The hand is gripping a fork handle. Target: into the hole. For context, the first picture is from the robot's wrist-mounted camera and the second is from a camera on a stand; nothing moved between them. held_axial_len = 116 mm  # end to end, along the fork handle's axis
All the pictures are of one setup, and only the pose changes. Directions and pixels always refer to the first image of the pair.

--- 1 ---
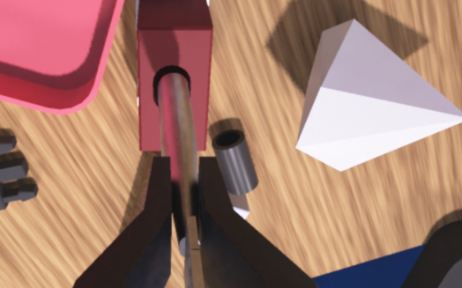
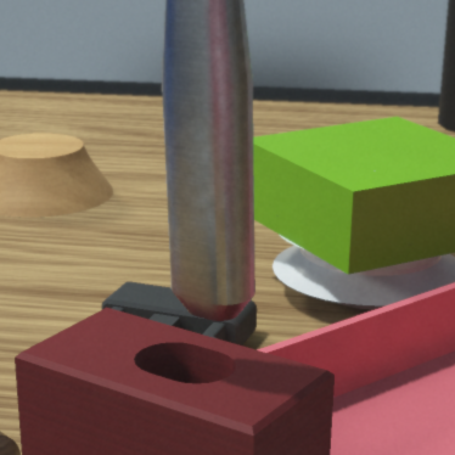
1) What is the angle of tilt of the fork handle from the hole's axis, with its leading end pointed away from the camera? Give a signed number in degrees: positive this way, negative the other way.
-1

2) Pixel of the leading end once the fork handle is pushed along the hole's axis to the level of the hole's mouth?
(171, 74)

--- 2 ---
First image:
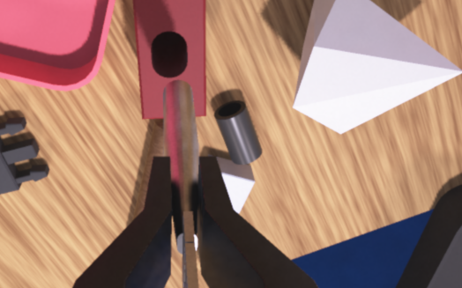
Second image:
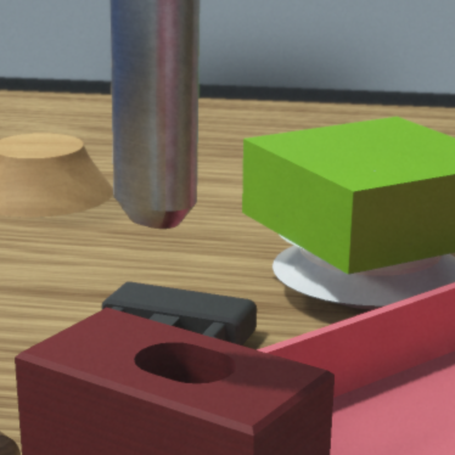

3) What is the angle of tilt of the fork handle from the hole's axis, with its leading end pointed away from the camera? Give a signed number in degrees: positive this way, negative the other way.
+1

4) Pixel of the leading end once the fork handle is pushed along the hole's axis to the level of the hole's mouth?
(175, 65)
